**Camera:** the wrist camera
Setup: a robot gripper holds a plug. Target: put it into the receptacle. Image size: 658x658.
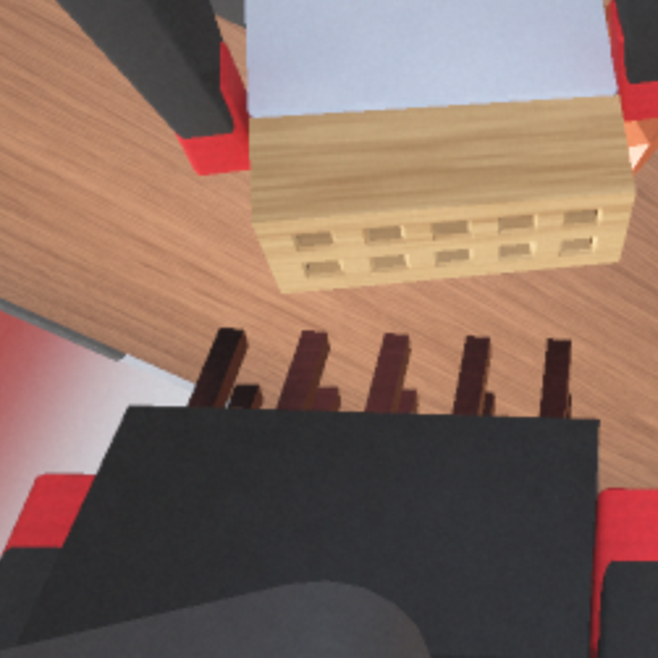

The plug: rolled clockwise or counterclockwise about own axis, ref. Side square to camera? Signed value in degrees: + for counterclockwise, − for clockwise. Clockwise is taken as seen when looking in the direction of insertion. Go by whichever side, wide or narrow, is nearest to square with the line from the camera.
15
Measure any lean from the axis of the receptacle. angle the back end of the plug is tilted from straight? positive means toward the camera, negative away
+24°
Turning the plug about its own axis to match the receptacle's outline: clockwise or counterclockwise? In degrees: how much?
Clockwise, 3 degrees
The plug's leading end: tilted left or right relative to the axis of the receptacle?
Right
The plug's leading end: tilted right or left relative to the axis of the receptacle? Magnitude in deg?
Right, 12 degrees
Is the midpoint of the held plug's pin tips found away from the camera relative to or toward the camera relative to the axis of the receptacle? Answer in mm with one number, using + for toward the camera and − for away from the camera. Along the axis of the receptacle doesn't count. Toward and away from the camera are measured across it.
18
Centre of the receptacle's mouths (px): x=453, y=244
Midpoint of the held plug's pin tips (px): x=402, y=370
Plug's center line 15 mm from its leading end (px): x=374, y=488
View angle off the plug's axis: 48 degrees
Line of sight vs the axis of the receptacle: 64 degrees
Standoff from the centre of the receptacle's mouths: 22 mm
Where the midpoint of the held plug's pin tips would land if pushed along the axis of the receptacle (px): x=386, y=178
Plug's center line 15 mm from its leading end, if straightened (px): x=414, y=516
